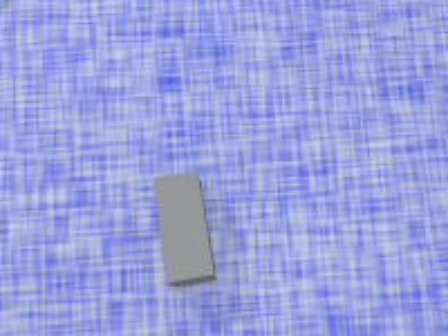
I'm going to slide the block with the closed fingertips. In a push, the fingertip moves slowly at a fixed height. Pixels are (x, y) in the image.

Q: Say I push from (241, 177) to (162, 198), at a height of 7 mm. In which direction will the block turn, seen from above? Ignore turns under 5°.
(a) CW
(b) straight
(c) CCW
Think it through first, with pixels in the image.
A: In the image, it goes mostly left.
The center of mass is at (185, 230).
The push's line passes above the center of mass.
Pushing left, above the center of mass, turns it counterclockwise.
Answer: c
